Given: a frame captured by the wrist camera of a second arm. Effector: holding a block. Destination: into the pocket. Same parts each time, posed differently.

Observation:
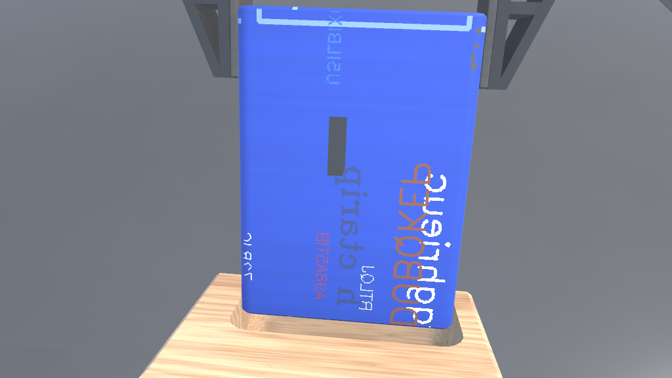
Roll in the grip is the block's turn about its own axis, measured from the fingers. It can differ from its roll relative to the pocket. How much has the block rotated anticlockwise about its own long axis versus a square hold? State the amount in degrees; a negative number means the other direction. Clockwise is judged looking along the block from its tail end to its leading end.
0
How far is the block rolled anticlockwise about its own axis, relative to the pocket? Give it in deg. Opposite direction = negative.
0
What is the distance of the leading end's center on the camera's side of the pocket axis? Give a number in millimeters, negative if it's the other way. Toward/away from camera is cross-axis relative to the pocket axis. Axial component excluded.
0.0
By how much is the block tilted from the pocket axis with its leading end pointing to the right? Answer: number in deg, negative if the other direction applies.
0
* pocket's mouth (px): [346, 310]
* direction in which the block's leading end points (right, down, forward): [-0.04, 0.96, 0.26]

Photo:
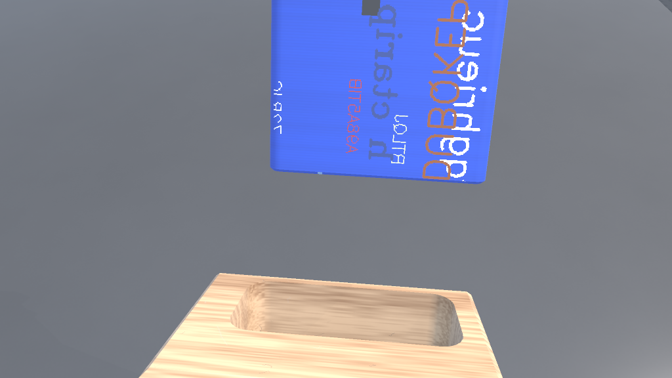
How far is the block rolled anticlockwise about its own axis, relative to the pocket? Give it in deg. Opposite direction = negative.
0
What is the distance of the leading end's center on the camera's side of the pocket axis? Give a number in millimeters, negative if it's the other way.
-7.0
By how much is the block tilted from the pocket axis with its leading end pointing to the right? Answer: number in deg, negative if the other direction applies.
0
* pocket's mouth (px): [346, 310]
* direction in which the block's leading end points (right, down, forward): [-0.04, 0.96, 0.26]

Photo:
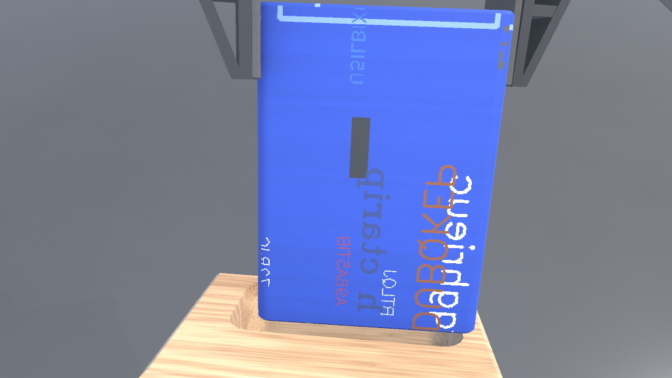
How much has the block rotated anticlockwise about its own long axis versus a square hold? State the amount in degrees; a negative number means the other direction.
-17
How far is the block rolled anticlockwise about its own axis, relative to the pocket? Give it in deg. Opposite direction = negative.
2
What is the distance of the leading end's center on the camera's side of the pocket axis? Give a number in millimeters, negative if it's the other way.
2.7
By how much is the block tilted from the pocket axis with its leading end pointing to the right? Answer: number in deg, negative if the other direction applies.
0
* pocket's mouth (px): [346, 310]
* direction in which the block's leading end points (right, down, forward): [-0.04, 0.96, 0.26]

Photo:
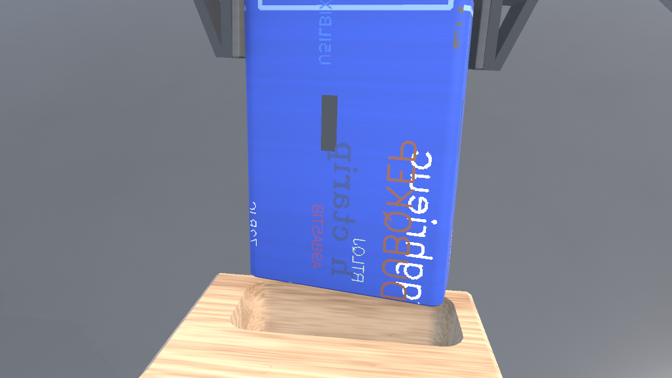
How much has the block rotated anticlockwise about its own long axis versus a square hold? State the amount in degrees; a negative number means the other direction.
-12
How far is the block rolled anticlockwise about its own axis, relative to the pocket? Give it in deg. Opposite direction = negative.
-12
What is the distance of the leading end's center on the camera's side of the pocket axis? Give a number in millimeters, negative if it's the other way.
-7.2
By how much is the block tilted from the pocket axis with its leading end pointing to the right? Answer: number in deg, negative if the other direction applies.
1
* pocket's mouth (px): [346, 310]
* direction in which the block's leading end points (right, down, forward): [-0.03, 0.96, 0.27]

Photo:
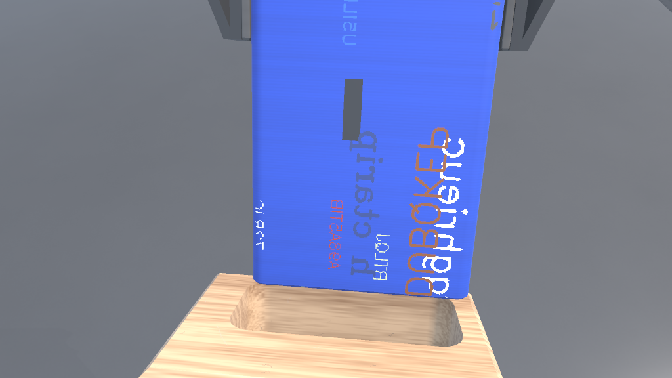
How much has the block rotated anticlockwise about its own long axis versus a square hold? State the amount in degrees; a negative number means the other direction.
-4
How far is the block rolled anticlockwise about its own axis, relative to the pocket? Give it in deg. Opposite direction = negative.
0
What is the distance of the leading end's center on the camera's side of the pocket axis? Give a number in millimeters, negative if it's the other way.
0.1
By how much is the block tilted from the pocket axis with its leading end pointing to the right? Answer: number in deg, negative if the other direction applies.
0
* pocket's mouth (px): [346, 310]
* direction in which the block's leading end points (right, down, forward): [-0.04, 0.96, 0.27]

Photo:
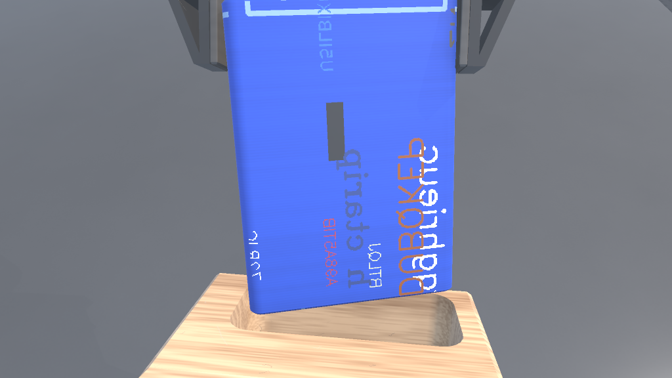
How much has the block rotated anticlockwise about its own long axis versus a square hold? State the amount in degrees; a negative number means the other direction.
16
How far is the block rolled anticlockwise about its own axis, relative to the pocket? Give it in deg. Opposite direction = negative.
16
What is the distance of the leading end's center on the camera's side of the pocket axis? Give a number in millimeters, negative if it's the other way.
-3.4
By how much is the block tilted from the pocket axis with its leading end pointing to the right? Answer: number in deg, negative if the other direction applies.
5
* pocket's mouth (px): [346, 310]
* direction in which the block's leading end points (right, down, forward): [0.04, 0.97, 0.24]

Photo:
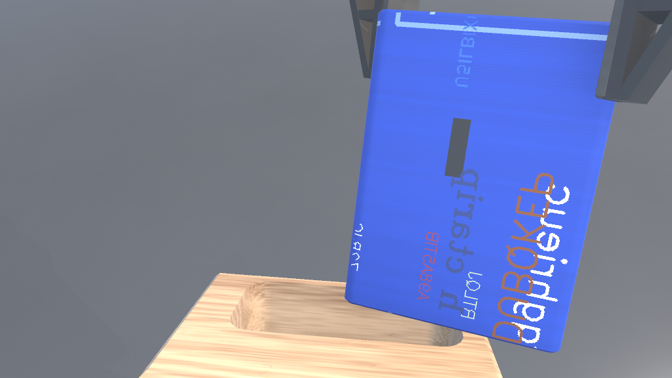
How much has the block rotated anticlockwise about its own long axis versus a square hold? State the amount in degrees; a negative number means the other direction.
27
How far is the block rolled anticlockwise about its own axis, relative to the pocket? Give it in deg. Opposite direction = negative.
-14
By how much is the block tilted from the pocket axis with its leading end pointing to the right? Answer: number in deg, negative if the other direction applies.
-3
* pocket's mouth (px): [346, 310]
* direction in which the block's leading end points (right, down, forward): [-0.11, 0.97, 0.20]

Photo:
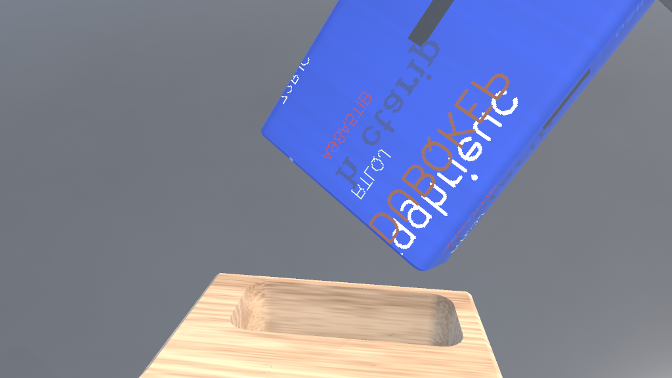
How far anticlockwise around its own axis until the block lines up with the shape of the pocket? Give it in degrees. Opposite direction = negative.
27
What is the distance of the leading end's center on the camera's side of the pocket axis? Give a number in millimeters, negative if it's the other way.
3.4
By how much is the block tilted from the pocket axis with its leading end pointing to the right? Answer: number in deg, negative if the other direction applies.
-31
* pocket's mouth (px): [346, 310]
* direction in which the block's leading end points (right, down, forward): [-0.54, 0.80, 0.27]
